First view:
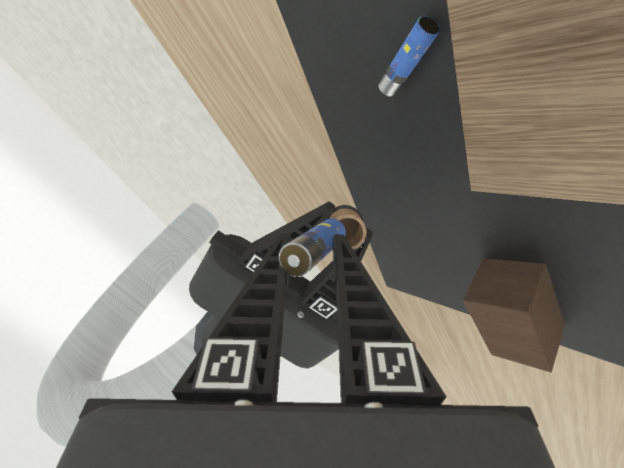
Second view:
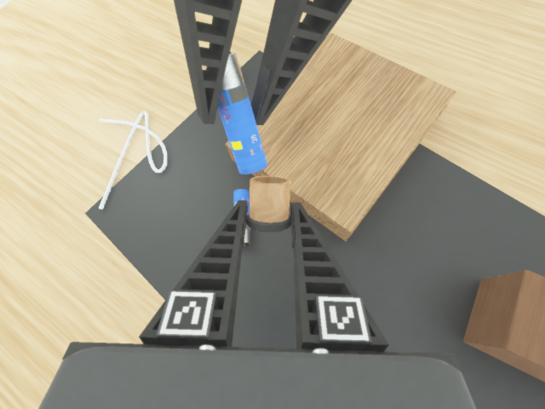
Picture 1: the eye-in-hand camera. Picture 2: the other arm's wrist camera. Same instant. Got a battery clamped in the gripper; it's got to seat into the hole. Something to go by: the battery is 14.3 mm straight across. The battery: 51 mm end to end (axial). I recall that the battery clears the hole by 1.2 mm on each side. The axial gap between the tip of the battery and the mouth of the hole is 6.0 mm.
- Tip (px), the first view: [332, 231]

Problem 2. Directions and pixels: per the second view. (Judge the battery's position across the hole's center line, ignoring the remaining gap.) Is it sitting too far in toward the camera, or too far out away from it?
Too far in toward the camera
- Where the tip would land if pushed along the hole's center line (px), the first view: [332, 228]

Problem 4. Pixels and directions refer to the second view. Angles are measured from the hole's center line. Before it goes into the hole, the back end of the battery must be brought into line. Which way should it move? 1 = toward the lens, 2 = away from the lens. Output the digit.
2

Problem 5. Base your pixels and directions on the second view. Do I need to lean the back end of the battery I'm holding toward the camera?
No.
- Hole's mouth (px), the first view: [347, 232]
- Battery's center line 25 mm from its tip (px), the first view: [316, 243]
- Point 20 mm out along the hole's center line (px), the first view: [351, 242]
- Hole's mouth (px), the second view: [270, 179]
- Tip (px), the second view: [253, 168]
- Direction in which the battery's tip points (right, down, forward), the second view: [0.25, 0.85, 0.46]
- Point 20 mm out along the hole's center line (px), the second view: [271, 139]
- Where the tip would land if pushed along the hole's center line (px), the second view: [253, 180]
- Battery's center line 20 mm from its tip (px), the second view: [241, 128]

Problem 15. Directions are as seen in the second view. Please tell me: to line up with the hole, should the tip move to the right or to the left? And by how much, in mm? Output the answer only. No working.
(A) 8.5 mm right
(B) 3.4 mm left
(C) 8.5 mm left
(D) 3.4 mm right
A

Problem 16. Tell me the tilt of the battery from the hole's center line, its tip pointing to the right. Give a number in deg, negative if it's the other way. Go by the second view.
17.0

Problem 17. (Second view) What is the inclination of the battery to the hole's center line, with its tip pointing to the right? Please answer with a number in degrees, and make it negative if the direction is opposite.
17.0
